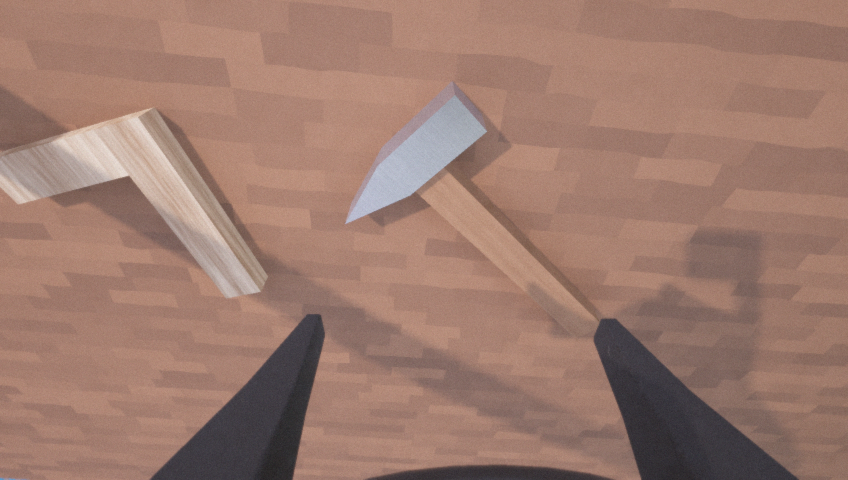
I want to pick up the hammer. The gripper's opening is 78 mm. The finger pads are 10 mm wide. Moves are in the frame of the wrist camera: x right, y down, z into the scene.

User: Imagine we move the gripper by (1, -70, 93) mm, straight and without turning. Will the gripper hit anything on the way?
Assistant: No
